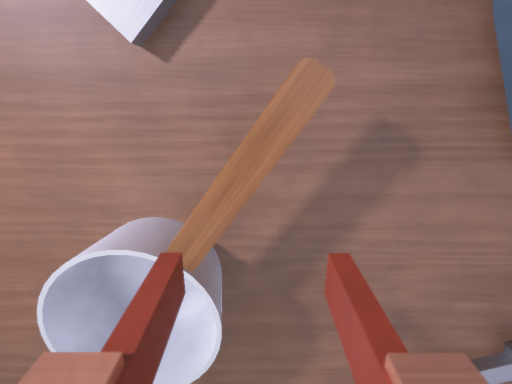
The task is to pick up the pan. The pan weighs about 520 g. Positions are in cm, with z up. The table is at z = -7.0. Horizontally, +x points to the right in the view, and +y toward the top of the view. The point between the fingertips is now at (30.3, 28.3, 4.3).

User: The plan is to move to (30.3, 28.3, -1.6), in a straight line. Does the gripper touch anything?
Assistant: Yes.

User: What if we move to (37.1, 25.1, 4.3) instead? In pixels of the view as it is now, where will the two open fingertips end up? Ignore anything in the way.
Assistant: (330, 327) and (460, 327)

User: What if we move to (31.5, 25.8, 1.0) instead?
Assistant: (221, 273) and (328, 274)
